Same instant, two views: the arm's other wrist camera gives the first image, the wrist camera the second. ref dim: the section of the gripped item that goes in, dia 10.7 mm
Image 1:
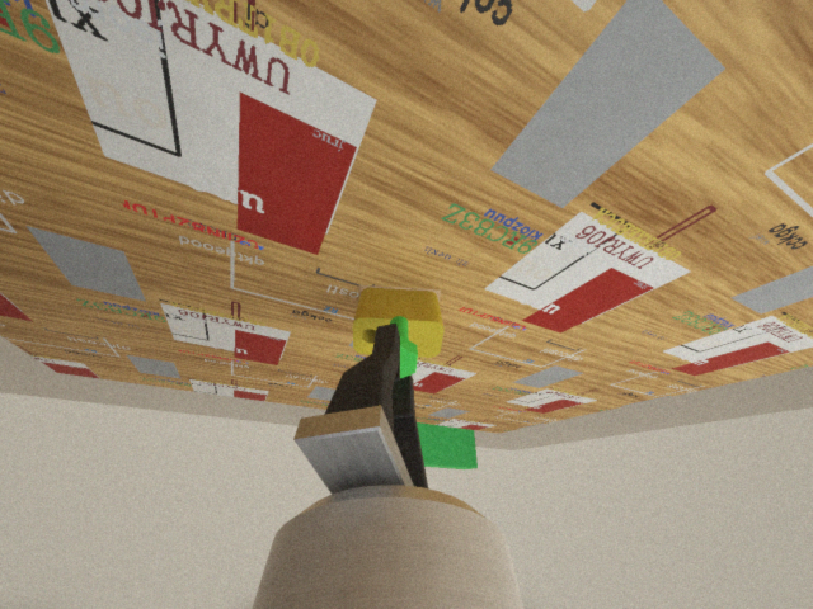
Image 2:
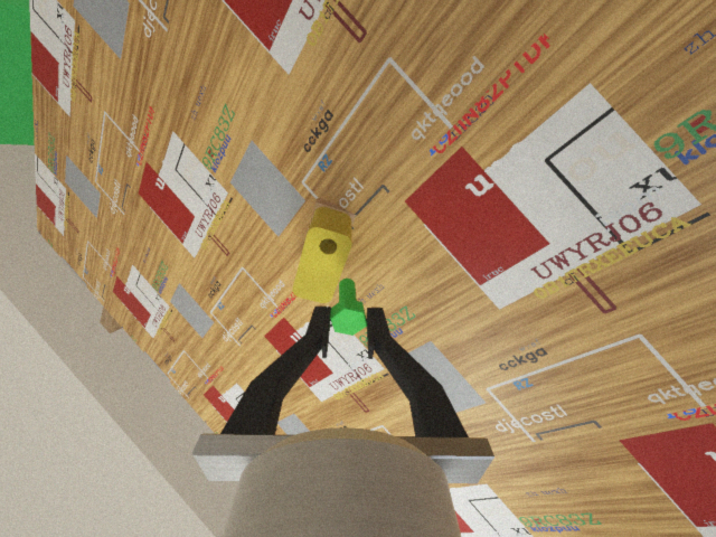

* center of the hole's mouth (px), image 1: (370, 336)
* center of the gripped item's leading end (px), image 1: (399, 323)
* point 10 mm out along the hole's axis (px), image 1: (368, 346)
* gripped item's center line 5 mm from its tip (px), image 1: (399, 328)
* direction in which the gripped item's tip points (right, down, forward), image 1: [0.01, -0.47, 0.88]
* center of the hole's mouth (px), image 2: (328, 246)
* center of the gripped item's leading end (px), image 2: (346, 285)
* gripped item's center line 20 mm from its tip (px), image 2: (348, 304)
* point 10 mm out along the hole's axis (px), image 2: (326, 254)
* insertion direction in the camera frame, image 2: [-0.01, -0.52, 0.86]
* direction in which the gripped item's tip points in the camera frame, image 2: [-0.06, -0.52, 0.86]
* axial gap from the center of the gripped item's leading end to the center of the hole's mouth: 10.8 mm
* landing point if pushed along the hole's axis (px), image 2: (347, 275)
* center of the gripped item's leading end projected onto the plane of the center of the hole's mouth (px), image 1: (399, 313)
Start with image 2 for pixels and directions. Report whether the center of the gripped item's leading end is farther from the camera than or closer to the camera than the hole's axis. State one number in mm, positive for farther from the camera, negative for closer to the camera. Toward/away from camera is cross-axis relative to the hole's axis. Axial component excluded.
21.1
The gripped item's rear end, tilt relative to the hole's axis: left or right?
right
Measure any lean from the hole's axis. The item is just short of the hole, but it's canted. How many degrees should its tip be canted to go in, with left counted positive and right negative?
-2°
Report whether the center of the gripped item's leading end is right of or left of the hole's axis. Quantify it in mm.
14.1 mm right
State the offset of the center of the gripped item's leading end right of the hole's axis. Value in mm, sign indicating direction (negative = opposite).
14.1
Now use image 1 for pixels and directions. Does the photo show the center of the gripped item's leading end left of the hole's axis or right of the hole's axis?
right
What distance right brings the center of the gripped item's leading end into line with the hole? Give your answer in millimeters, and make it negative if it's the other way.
-16.6
